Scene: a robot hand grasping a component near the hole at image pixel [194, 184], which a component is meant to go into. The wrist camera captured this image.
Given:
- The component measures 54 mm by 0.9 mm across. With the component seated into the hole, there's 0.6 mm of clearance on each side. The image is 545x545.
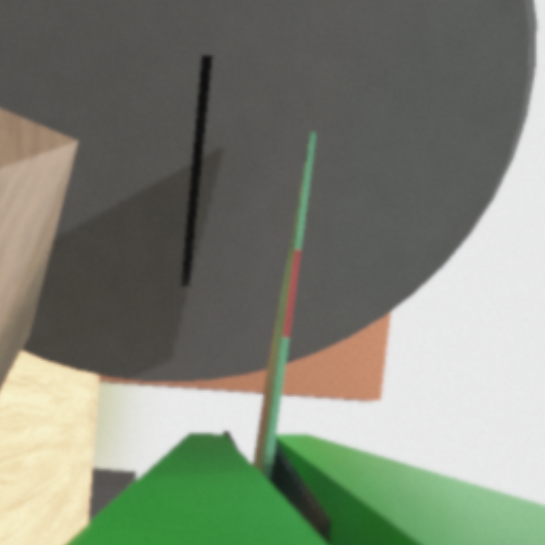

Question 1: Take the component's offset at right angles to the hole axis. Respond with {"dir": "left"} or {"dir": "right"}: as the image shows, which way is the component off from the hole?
{"dir": "right"}
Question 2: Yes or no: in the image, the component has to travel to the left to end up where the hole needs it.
Yes
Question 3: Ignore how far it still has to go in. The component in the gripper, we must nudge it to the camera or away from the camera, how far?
To the camera, 6.2 mm.
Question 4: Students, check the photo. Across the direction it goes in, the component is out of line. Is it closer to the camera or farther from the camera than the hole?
Farther
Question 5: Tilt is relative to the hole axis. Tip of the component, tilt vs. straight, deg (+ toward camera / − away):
-7.7°
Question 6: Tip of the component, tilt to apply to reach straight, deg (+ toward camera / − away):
7.7°
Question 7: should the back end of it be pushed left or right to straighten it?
right
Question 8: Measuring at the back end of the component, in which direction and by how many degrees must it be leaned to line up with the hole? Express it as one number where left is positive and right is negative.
-5.4°
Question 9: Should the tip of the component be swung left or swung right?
It should be swung left.
